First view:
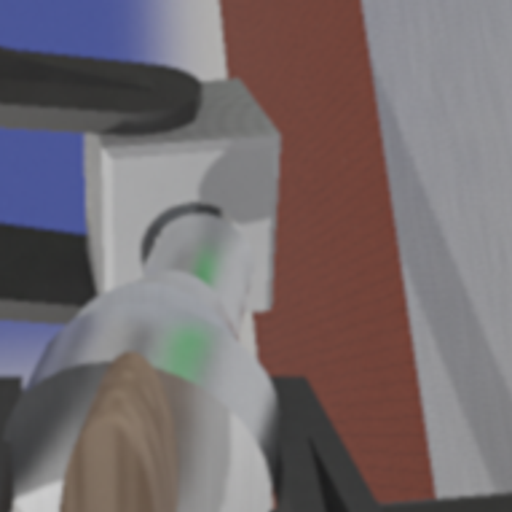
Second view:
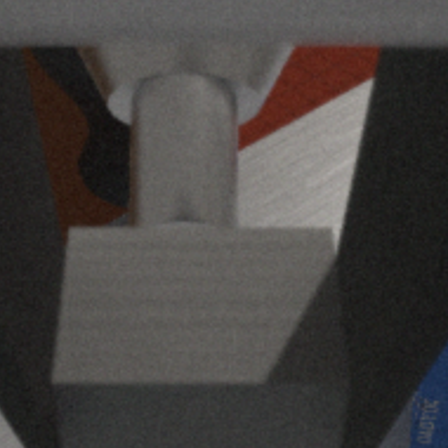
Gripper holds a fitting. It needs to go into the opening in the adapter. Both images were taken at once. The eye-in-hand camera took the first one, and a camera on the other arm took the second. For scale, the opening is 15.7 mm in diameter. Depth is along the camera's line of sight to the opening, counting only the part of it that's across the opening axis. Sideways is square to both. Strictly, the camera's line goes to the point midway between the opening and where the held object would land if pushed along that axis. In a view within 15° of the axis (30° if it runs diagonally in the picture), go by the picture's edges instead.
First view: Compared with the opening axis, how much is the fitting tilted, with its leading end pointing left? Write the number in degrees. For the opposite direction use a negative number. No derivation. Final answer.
-21
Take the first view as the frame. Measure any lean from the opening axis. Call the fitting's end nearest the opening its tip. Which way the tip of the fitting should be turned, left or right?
It should be turned to the left.
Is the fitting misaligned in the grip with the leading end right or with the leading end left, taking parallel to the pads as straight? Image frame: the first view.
right
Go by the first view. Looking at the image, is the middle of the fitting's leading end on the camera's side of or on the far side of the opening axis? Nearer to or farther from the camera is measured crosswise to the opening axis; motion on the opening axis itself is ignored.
camera's side
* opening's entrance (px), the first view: (190, 247)
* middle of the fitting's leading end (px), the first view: (203, 257)
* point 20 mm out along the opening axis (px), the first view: (220, 318)
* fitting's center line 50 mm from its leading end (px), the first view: (126, 497)
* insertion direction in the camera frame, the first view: [-0.17, -0.37, 0.91]
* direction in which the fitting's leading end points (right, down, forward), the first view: [0.21, -0.37, 0.90]
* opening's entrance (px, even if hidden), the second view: (215, 301)
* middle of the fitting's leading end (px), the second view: (183, 246)
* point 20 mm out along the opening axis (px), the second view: (214, 203)
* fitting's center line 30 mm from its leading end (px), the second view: (184, 59)
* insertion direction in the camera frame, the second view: [0.00, 0.76, -0.65]
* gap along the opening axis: 10 mm
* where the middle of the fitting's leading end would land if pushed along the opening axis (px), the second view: (182, 299)
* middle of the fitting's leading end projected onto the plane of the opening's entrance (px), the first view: (189, 224)
